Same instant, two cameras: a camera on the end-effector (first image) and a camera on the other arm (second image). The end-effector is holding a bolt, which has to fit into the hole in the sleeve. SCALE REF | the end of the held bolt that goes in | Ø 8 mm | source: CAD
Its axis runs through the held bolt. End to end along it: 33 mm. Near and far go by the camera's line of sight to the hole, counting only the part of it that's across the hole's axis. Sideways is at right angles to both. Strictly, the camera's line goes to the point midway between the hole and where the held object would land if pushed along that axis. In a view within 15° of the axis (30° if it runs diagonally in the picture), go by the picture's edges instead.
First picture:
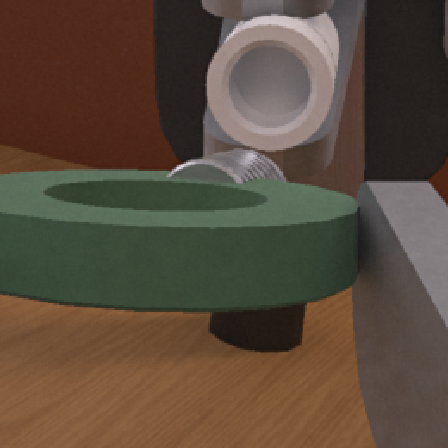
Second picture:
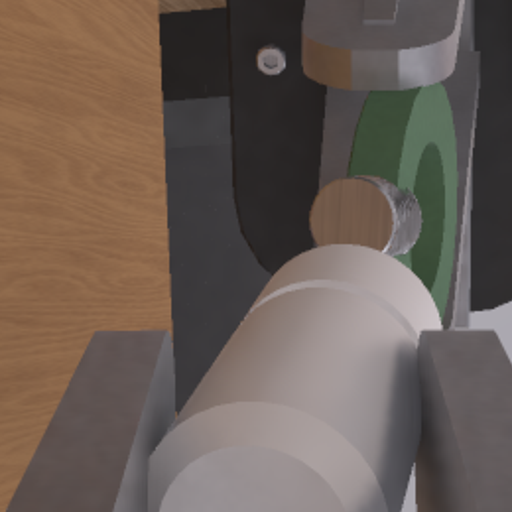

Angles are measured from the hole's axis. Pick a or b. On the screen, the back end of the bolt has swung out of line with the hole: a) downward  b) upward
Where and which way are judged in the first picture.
b
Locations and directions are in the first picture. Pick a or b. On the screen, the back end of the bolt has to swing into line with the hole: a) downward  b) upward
a
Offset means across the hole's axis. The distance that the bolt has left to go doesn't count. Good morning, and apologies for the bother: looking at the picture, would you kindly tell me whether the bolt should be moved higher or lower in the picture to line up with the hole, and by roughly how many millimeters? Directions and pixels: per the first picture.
Higher, by 3.9 mm
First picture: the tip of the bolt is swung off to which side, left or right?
right
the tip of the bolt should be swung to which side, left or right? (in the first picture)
left
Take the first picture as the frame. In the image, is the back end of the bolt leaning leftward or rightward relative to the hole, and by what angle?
Leftward, 13°
